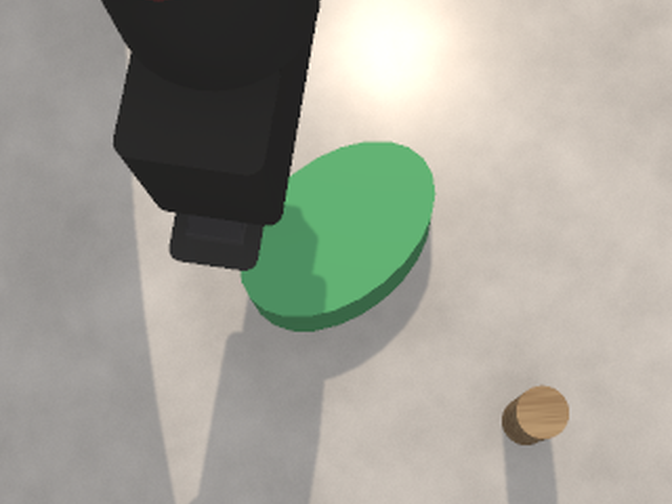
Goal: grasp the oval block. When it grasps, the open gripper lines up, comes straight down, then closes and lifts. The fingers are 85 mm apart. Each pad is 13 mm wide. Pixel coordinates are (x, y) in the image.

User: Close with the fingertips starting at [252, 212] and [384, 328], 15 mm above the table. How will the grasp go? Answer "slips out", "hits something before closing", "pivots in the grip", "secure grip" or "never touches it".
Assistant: secure grip
